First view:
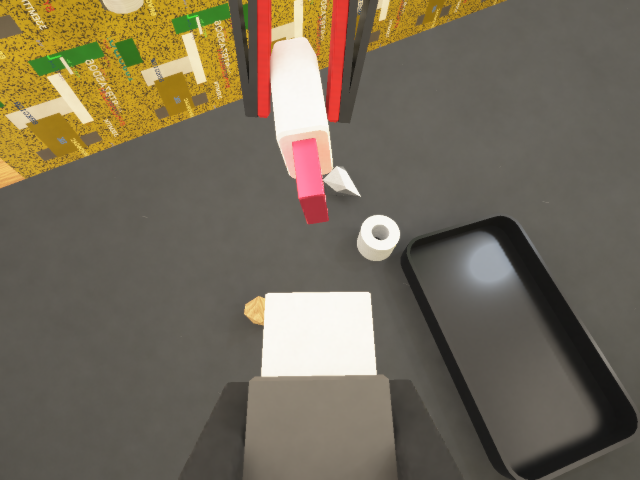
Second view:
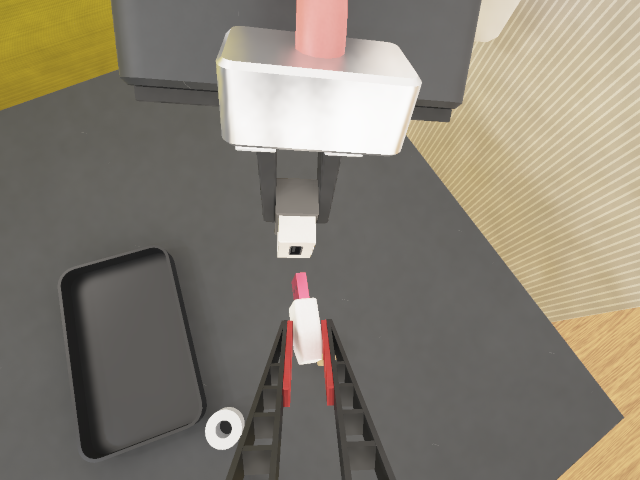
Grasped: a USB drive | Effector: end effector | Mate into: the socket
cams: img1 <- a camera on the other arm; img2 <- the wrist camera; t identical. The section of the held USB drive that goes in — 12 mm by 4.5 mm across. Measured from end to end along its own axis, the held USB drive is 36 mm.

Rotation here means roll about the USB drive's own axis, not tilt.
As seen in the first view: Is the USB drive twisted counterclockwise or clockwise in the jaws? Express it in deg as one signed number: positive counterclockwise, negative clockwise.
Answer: 11
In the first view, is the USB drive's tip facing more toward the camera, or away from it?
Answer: Toward
